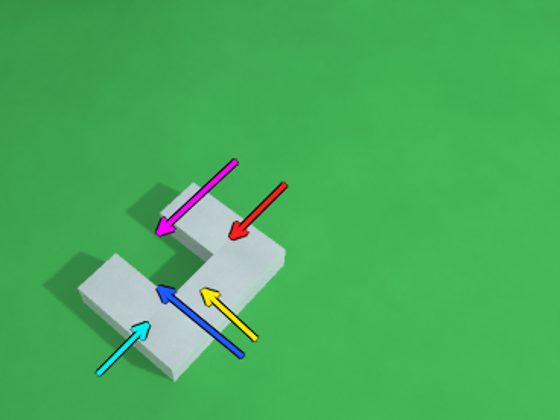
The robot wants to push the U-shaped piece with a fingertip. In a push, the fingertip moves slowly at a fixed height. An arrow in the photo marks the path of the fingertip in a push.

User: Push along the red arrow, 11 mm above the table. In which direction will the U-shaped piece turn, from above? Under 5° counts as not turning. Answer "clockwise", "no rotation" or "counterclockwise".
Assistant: no rotation
